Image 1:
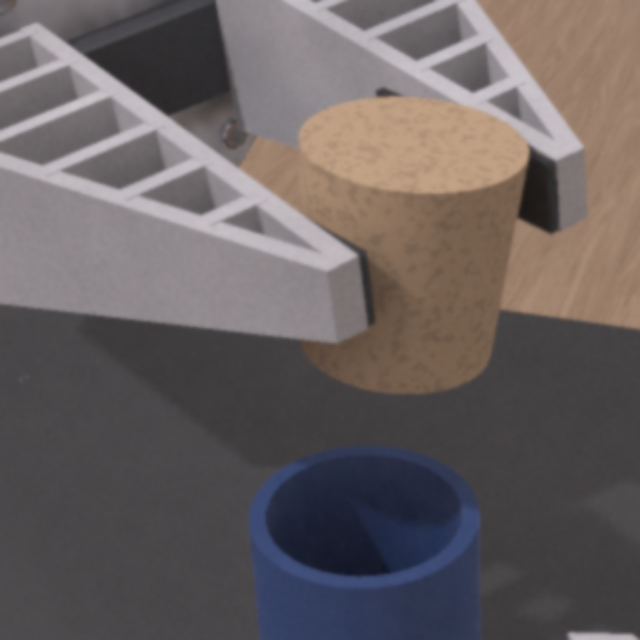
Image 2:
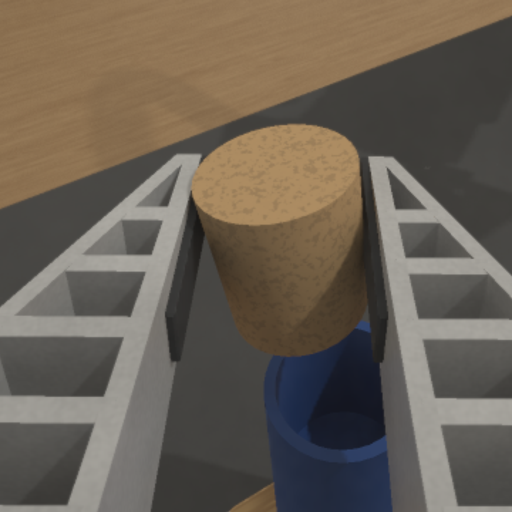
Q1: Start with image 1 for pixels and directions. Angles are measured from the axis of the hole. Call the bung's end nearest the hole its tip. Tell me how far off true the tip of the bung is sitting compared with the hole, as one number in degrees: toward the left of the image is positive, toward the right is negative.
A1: 6°
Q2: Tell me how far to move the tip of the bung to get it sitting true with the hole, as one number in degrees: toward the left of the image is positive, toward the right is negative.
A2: -6°
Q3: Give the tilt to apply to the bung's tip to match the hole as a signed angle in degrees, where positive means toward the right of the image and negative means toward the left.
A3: +6°
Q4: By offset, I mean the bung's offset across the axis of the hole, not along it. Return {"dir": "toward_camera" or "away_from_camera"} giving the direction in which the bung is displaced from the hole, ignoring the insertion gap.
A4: {"dir": "away_from_camera"}
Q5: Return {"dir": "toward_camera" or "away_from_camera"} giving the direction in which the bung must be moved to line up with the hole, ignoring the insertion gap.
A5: {"dir": "toward_camera"}
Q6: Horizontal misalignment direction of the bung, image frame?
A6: right
